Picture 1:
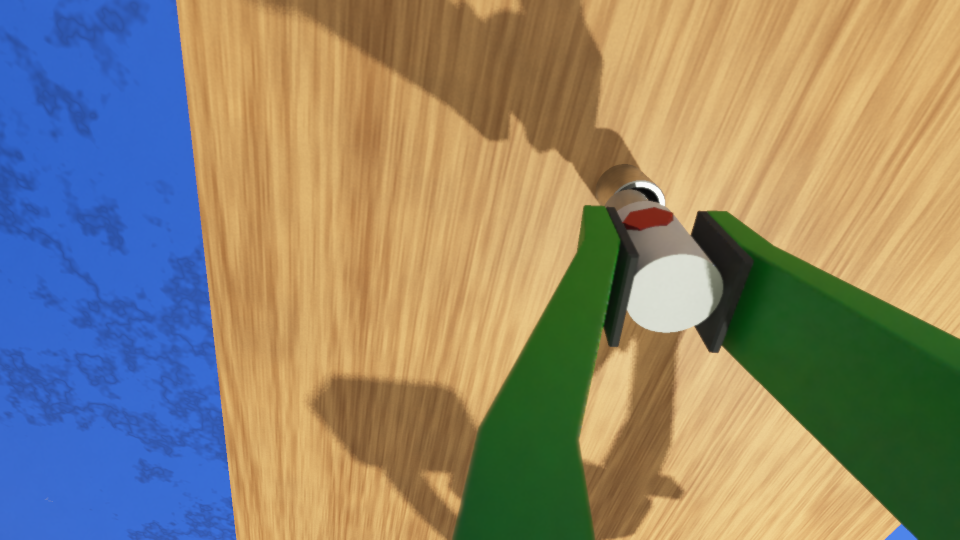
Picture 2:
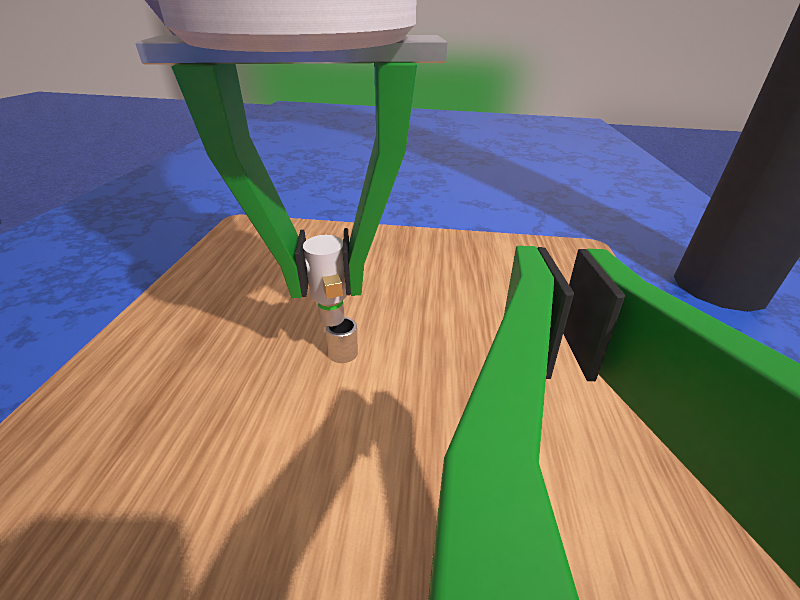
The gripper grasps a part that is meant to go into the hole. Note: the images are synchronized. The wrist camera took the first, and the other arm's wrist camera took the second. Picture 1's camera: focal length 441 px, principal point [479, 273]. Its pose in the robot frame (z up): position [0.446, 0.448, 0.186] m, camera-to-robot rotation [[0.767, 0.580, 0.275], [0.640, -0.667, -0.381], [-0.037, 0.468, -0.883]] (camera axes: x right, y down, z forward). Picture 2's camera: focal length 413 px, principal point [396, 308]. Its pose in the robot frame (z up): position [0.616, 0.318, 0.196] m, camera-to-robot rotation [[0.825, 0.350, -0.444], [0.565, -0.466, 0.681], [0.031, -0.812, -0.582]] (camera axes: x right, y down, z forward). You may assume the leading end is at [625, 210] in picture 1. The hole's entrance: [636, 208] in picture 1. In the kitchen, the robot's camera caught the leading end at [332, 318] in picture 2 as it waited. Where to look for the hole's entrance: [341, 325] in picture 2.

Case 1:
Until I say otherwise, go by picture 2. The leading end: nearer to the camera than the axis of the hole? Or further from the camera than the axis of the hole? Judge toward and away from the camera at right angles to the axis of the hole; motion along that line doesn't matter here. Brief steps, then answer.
Picture 2: leading end at [332, 318], hole at [341, 325]
Picture 1: leading end at [625, 210], hole at [636, 208]
Let g be the gap along the axis, d the offset away from picture 2's camera, and s the offset to the right in picture 2
s ≈ -4.2 mm
In picture 2 it looks 3.8 mm out along the axis: 0.79 g + 0.61 d + 0.01 s = 3.8
In picture 1 it looks -1.4 mm out along the axis: 0.43 g - 0.69 d + 0.58 s = -1.4
Solving: g = 4.1 mm, d = 1.0 mm
=> further
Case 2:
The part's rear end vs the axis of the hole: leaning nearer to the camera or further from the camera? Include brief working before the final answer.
If it were straight, the part would be seen about 53° from end-on
It's seen about 51° from end-on
Its rear end leans 53 - 51 = 2° nearer to the camera, so its leading end points further from the camera
=> nearer
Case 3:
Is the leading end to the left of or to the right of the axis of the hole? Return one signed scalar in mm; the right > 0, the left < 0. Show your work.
Leading end at [332, 318], hole at [341, 325]
Gap along the axis ≈ 4.0 mm
Pushed straight in, it lands at [332, 324]
Its miss has a component of 8.4 px to the left
Scale that way ≈ 2.0 px/mm
Offset = 8.4 / 2.0 = 4.2 mm
=> -4.2
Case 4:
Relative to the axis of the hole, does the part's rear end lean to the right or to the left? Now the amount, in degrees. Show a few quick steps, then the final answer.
Leading end at [332, 318]
30 mm back along its center line: [326, 268]
If it were straight, that would be at [328, 266]
The difference has a component of 2.3 px to the left
At about 2.22 px/mm, that's 2.3 / 2.22 = 1.0 mm
Its rear end leans asin(1.0 / 30) = 2° that way, so its leading end points to the right
=> 2° left
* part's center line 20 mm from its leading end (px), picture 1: [644, 243]
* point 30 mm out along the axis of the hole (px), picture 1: [674, 254]
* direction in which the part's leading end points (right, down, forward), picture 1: [0.07, -0.51, 0.86]
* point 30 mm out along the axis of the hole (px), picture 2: [338, 274]
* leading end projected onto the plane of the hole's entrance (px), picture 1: [622, 205]
